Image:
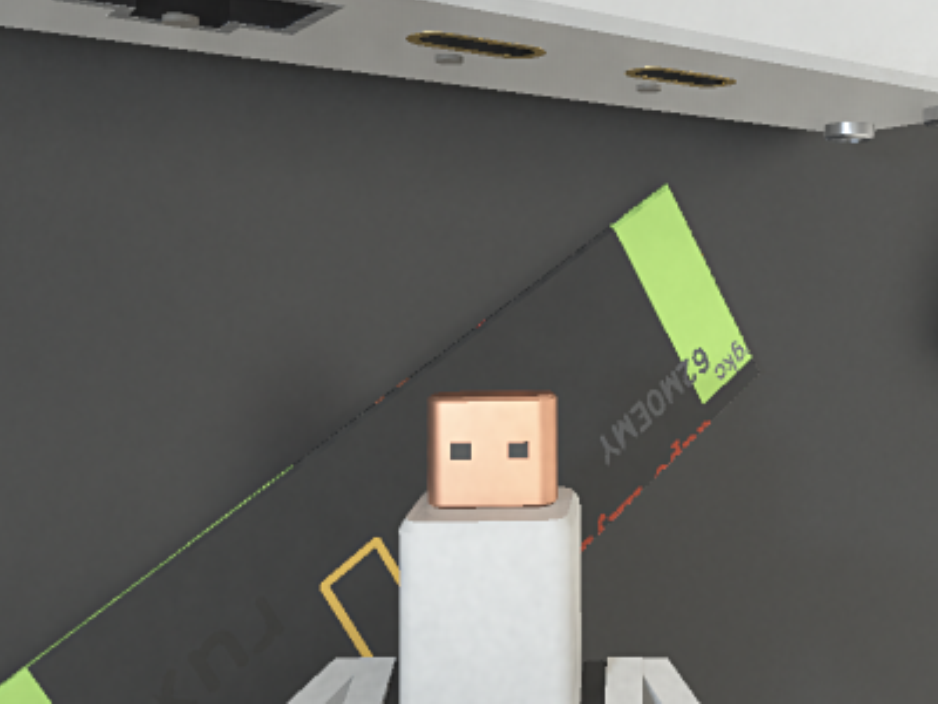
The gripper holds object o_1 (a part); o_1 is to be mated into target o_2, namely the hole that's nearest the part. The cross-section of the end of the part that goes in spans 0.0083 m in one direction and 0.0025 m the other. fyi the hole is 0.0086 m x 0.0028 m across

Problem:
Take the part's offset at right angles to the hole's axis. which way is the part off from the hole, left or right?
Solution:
right
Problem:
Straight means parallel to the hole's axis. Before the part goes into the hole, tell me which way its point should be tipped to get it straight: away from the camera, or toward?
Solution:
Away
